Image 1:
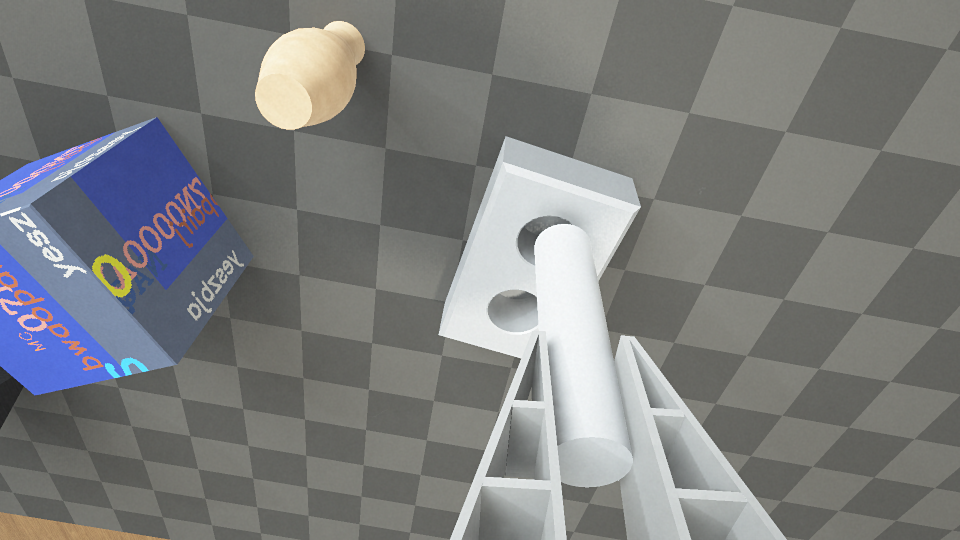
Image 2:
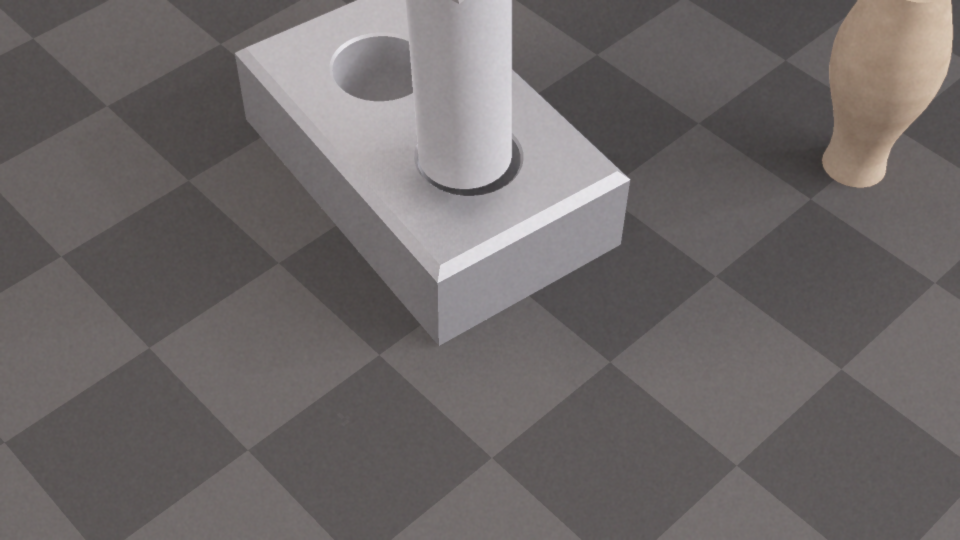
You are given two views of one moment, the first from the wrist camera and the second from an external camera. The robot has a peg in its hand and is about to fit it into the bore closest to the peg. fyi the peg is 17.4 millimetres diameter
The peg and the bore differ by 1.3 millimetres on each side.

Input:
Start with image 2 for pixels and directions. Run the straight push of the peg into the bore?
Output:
No. Move the peg 4.6 mm away from the viewer. Then guide it straight in.
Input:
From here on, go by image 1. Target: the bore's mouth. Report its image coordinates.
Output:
[548, 243]
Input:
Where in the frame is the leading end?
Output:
[562, 247]
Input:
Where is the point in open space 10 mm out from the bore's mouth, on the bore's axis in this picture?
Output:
[549, 262]
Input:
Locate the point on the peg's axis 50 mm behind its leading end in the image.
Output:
[577, 368]
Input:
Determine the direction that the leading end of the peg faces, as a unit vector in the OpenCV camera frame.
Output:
[0.05, -0.61, 0.79]
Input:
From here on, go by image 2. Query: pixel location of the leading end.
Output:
[465, 154]
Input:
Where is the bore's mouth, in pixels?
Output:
[468, 155]
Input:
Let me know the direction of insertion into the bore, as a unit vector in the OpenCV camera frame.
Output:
[-0.01, 0.64, 0.77]
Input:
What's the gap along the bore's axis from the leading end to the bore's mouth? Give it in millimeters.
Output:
5.1 mm
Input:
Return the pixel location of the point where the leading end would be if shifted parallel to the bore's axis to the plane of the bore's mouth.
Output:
[464, 173]
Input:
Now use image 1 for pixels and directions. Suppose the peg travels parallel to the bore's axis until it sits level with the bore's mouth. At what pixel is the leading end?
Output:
[561, 238]
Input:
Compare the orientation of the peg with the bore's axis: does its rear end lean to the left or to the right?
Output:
right
